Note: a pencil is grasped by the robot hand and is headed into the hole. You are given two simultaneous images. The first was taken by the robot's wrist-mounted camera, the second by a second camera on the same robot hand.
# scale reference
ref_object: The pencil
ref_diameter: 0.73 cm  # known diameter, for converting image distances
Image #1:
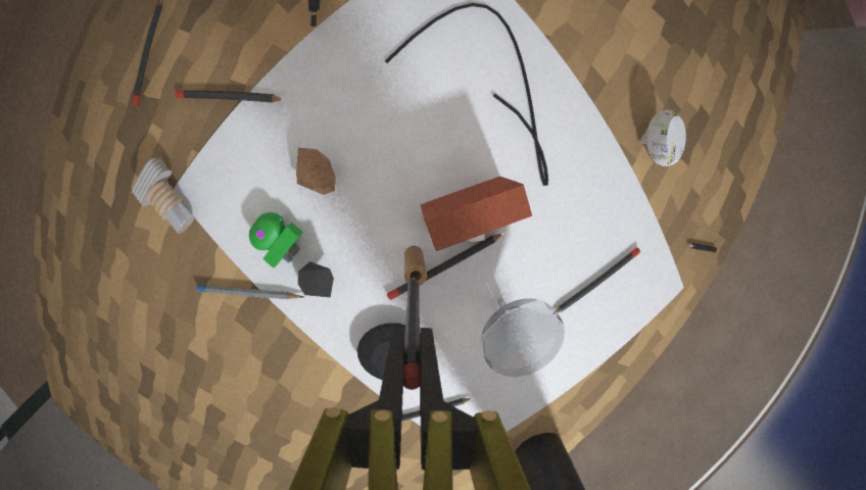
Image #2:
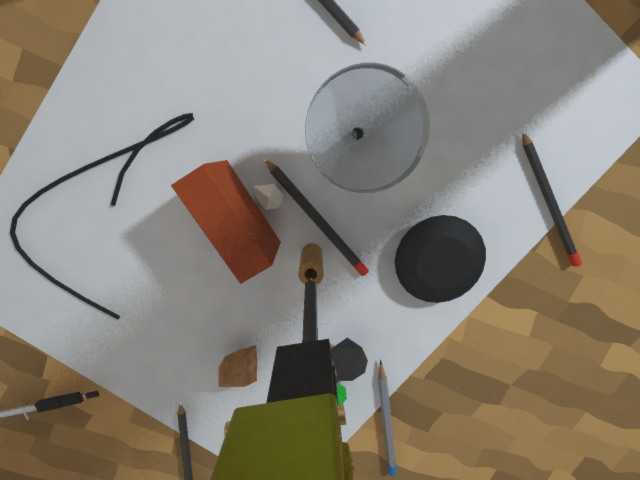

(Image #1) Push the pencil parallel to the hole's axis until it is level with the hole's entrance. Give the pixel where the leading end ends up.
[413, 275]

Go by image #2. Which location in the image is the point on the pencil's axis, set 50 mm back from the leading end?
[310, 316]

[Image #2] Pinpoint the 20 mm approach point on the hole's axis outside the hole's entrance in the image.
[310, 286]

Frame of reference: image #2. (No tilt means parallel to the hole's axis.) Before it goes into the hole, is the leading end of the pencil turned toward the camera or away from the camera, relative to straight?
toward

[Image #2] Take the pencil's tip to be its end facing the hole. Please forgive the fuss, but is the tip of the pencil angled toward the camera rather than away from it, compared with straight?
Yes

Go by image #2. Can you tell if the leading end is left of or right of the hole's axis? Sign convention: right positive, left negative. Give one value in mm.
0

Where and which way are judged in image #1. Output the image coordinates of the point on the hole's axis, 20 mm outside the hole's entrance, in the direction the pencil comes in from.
[416, 287]

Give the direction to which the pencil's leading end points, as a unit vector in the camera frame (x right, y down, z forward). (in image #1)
[-0.03, -0.29, 0.96]

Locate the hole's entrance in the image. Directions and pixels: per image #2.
[310, 274]

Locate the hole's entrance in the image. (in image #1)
[415, 276]

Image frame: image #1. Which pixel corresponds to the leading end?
[413, 277]

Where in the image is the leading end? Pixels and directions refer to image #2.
[310, 278]

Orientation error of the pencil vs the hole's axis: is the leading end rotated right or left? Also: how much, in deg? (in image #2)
Left, 1 degree

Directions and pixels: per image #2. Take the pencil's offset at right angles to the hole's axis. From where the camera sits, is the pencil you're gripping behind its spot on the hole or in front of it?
Behind

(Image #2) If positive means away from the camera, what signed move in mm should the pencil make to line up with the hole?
-2 mm

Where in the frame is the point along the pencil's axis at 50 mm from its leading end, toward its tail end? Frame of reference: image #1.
[412, 311]

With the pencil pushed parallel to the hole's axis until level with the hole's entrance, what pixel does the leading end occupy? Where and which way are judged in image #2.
[310, 277]

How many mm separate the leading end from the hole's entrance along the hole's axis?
3 mm
